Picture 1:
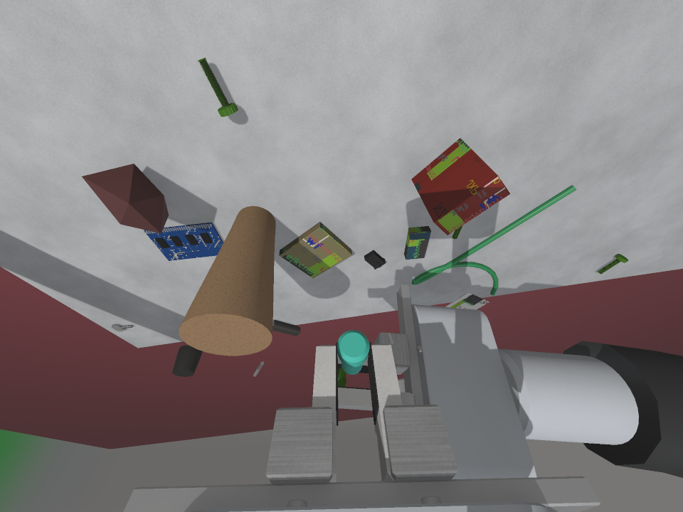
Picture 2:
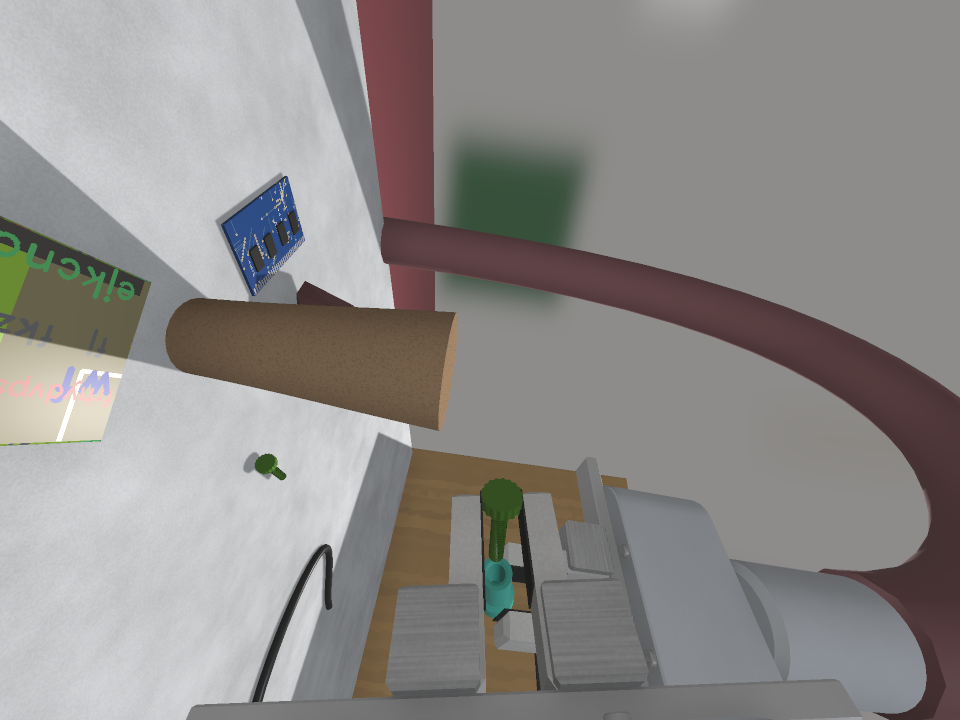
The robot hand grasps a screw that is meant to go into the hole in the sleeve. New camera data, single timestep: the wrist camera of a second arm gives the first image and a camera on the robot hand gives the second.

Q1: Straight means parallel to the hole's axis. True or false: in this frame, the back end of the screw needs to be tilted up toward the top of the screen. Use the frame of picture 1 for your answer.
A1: True

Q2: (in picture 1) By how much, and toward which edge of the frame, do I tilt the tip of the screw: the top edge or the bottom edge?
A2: 3° toward the bottom edge

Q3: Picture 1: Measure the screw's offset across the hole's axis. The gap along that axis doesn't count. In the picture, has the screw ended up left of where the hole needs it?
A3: Yes

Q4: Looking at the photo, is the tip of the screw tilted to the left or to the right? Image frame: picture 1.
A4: To the right.

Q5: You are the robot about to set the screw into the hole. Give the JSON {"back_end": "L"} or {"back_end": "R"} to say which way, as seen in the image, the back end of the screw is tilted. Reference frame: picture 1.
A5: {"back_end": "L"}

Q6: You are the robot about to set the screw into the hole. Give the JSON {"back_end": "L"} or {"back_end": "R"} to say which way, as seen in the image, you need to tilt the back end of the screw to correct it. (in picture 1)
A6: {"back_end": "R"}
